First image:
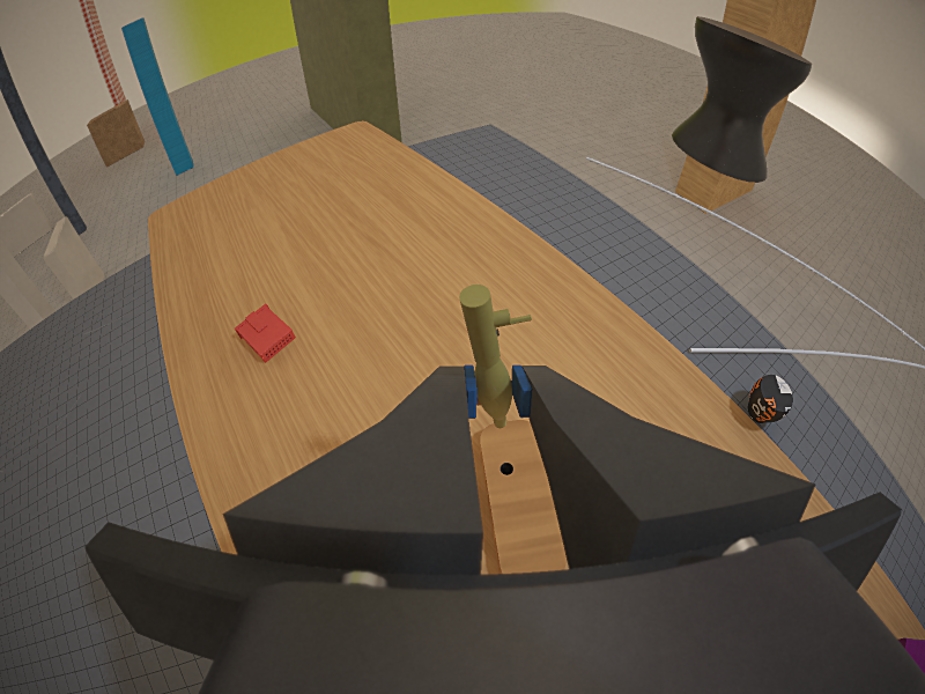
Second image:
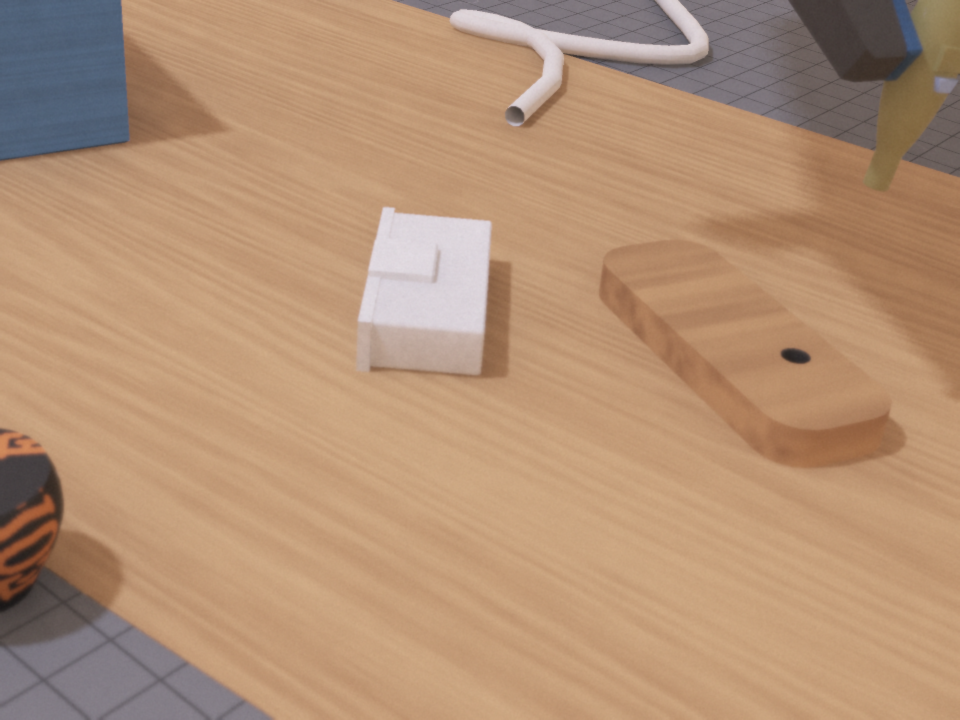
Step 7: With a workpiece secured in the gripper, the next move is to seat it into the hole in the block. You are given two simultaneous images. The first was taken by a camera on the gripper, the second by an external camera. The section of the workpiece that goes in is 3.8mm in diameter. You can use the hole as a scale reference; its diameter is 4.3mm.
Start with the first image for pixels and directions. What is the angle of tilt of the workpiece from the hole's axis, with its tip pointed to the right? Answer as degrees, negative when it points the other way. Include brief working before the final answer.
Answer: Tip at [500, 422]
50 mm back along its center line: [477, 306]
If it were straight, that would be at [518, 306]
The difference has a component of 40.3 px to the left
At about 5.17 px/mm, that's 40.3 / 5.17 = 7.8 mm
Its top leans asin(7.8 / 50) = 9° that way, so its tip points to the right
Answer: 9
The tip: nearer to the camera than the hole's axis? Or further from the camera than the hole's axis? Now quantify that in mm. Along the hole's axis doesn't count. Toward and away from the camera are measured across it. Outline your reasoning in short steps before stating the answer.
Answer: The first image: tip at [500, 422], hole at [506, 468]
The second image: tip at [875, 186], hole at [795, 355]
Let g be the gap along the axis, d the offset away from the first image's camera, and s the offset to the right in the first image
s ≈ -5.0 mm
In the first image it looks 12.6 mm out along the axis: 0.35 g + 0.94 d + 0.05 s = 12.6
In the second image it looks 26.3 mm out along the axis: 0.87 g - 0.46 d - 0.18 s = 26.3
Solving: g = 30.4 mm, d = 2.3 mm
Answer: 2.3 mm further
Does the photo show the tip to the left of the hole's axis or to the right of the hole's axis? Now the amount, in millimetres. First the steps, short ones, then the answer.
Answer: Tip at [500, 422], hole at [506, 468]
Gap along the axis ≈ 30.4 mm
Pushed straight in, it lands at [494, 460]
Its miss has a component of 14.2 px to the left
Scale that way ≈ 2.82 px/mm
Offset = 14.2 / 2.82 = 5.0 mm
Answer: 5.0 mm left
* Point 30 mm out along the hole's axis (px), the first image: [515, 433]
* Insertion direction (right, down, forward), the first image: [0.02, 0.61, 0.79]
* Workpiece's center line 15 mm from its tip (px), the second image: [915, 88]
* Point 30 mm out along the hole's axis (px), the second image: [836, 180]
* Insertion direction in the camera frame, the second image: [-0.08, 0.85, 0.52]
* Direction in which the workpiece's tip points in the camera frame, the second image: [-0.23, 0.85, 0.48]
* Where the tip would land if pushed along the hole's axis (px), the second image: [830, 364]
